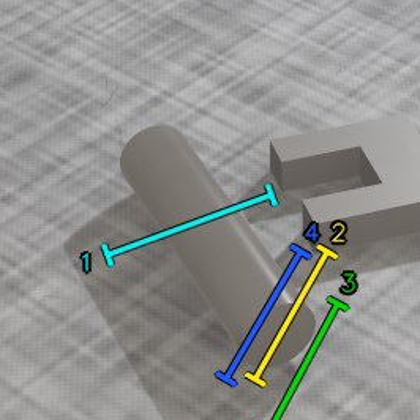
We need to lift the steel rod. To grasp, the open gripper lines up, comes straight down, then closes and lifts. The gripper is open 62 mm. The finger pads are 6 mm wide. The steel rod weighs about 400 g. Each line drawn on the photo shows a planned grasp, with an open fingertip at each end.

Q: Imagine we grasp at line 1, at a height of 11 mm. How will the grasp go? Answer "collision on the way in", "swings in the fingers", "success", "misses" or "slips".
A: success
